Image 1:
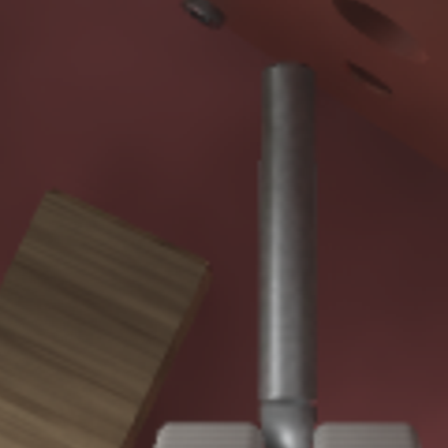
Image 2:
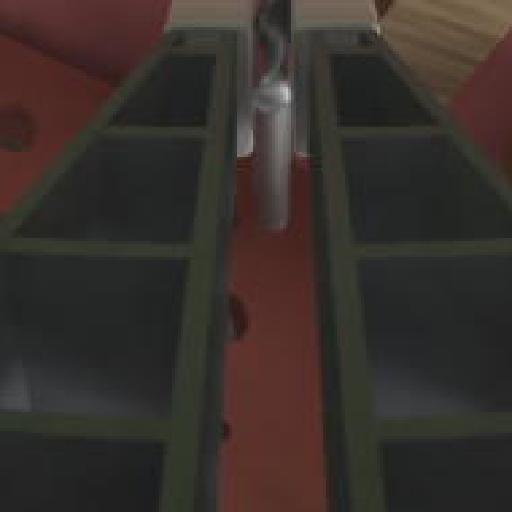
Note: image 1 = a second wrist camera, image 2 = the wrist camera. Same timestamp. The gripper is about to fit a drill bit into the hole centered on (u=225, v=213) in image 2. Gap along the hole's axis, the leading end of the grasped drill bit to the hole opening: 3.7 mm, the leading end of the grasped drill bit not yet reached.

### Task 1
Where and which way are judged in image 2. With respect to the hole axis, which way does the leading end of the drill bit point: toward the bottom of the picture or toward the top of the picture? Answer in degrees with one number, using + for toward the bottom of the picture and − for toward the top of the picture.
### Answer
24
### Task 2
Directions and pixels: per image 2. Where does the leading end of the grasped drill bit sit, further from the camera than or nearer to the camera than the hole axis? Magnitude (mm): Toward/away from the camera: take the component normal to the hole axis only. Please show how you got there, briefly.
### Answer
Image 2: leading end at (272, 219), hole at (225, 213)
Image 1: leading end at (288, 68), hole at (367, 79)
Let g be the gap along the axis, d the offset away from image 2's camera, and s the offset downward in image 2
s ≈ 6.3 mm
In image 2 it looks 5.2 mm out along the axis: 0.71 g + 0.7 d - 0.02 s = 5.2
In image 1 it looks 3.6 mm out along the axis: 0.98 g + 0.18 d - 0.11 s = 3.6
Solving: g = 3.7 mm, d = 3.9 mm
So: further, 3.9 mm
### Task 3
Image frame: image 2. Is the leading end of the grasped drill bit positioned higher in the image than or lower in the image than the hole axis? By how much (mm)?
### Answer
lower, 6.3 mm
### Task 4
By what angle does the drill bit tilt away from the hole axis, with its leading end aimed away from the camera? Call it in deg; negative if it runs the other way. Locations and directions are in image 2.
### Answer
25
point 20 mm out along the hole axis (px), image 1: (260, 238)
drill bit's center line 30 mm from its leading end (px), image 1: (288, 357)
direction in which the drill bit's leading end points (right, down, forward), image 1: [0.00, -0.99, 0.10]
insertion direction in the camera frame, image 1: [0.55, -0.83, 0.02]
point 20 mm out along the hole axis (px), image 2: (290, 152)
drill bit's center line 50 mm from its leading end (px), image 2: (272, 24)
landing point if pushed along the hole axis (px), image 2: (260, 229)
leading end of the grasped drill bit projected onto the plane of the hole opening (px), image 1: (307, 40)
